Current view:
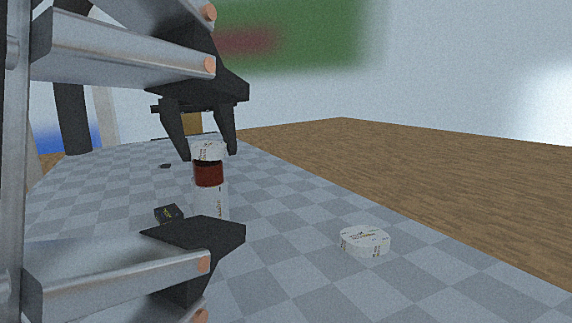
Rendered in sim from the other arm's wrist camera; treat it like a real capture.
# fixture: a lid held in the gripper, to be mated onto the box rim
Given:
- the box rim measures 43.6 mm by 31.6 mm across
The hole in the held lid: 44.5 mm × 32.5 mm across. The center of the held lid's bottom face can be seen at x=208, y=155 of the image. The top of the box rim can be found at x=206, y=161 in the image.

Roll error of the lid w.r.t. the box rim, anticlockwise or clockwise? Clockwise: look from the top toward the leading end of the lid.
Clockwise
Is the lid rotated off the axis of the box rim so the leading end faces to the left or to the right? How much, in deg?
Left, 7°
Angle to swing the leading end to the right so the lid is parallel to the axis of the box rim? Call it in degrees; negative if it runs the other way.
7
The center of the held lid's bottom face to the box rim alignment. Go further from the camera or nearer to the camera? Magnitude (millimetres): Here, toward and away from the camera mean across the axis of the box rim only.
Hard to tell from this view: probably between 10.0 mm nearer and 6.0 mm further. A closer look or another angle would help.
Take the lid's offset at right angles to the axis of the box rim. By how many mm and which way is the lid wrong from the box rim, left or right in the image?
2.8 mm right
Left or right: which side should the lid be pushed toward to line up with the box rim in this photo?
left
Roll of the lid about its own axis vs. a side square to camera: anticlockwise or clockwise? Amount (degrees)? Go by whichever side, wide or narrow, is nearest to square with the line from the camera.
Clockwise, 13°
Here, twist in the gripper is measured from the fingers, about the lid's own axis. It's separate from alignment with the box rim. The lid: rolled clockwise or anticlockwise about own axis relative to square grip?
Clockwise
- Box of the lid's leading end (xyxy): [190, 150, 226, 160]
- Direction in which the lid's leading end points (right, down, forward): [-0.05, 0.97, 0.23]
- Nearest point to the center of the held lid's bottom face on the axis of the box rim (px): x=206, y=156
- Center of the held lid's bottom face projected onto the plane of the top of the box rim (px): x=209, y=160
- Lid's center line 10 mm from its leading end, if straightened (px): x=208, y=146
